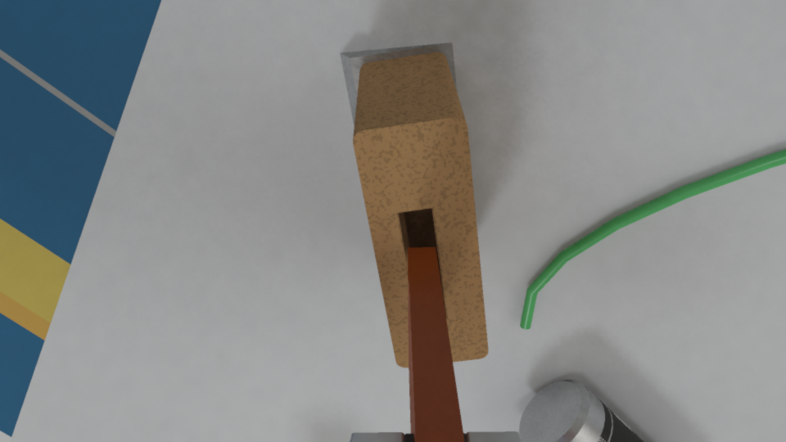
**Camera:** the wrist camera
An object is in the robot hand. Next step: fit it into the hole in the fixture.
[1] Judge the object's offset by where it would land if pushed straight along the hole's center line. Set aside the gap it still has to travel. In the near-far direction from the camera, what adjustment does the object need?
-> Move it nearer the camera.
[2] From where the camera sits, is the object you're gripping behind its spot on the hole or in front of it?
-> Behind
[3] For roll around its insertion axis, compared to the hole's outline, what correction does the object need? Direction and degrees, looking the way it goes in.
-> Counterclockwise 8°
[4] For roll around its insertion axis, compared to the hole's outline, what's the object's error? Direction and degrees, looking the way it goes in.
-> Clockwise 8°
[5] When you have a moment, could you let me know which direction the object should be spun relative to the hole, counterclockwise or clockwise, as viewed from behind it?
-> Counterclockwise
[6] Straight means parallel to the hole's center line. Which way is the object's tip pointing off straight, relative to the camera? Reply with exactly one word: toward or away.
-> away
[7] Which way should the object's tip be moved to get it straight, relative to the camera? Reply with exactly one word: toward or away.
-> toward
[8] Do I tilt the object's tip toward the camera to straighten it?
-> Yes.
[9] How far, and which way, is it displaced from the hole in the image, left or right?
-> 1.3 mm left
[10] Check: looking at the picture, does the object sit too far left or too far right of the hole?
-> Too far left
